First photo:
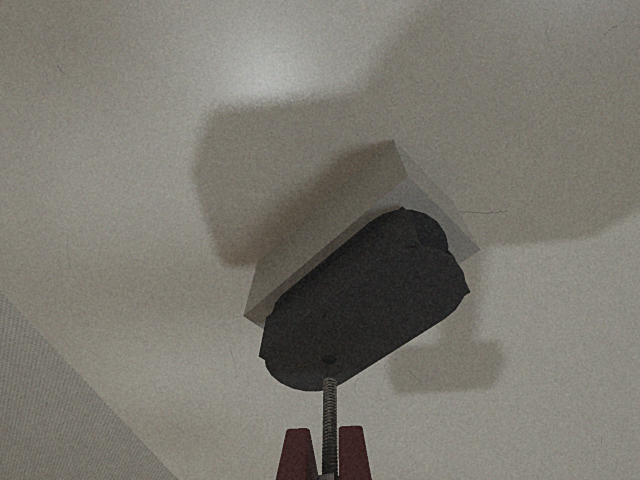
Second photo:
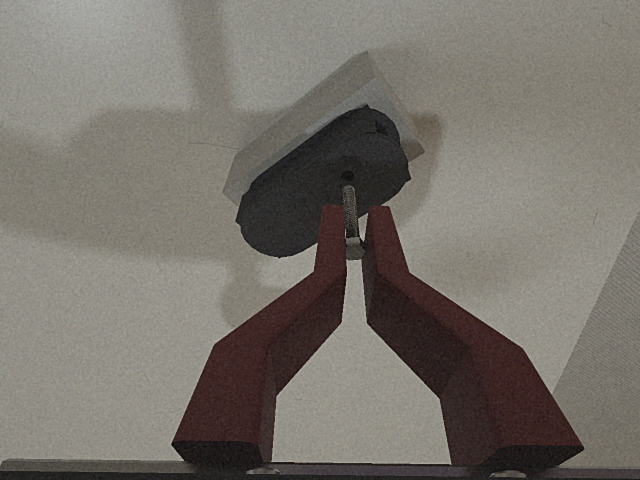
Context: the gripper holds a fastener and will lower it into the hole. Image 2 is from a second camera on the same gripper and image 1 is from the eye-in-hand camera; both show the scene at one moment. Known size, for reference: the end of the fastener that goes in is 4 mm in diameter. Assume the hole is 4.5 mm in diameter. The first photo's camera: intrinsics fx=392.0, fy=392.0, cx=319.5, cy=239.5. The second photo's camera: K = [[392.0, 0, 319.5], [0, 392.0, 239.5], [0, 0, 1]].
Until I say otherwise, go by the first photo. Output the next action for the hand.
It's lined up and straight, so push it straight in.

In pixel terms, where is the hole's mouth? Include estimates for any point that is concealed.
(329, 359)

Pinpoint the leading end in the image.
(330, 381)

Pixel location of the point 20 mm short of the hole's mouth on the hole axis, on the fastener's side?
(329, 419)

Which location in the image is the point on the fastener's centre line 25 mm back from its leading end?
(329, 470)

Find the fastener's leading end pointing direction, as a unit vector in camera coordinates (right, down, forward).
[0.02, -0.54, 0.84]

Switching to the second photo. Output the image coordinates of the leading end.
(348, 190)

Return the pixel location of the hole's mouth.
(347, 176)

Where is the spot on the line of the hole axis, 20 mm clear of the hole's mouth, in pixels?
(351, 212)

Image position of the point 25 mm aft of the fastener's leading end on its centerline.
(353, 240)

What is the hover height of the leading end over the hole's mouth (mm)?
8.0 mm

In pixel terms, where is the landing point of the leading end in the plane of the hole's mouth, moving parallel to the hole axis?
(347, 176)

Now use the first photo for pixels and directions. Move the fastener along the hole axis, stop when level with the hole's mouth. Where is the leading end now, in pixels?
(330, 359)
